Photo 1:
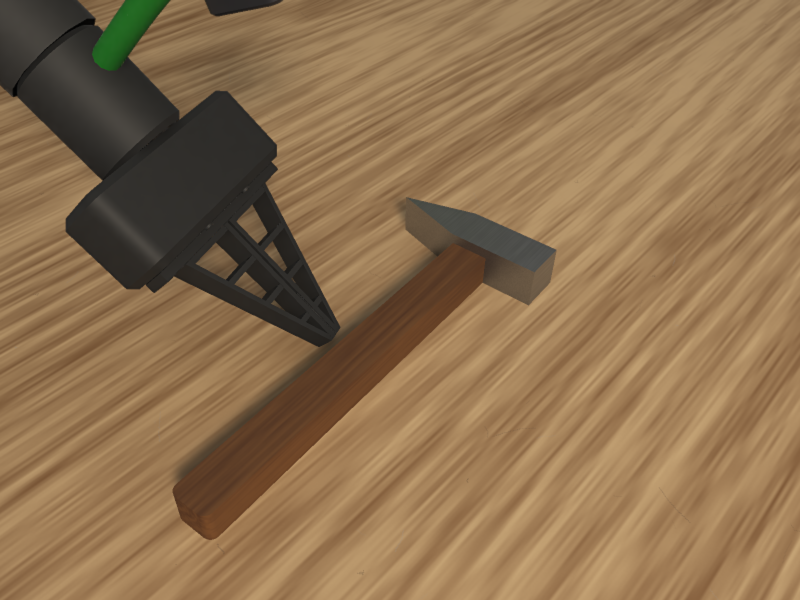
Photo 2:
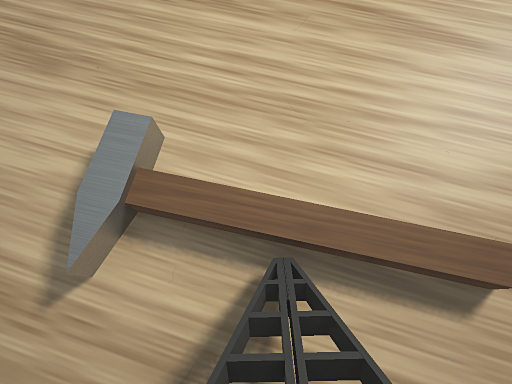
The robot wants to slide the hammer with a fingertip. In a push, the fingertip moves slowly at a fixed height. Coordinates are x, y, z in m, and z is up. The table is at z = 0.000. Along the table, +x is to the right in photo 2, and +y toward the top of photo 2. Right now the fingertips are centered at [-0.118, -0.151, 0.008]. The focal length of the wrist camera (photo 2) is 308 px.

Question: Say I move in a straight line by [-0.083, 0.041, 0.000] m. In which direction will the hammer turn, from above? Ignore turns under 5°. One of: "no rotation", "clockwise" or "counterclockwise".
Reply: counterclockwise

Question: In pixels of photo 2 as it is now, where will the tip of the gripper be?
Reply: [149, 199]
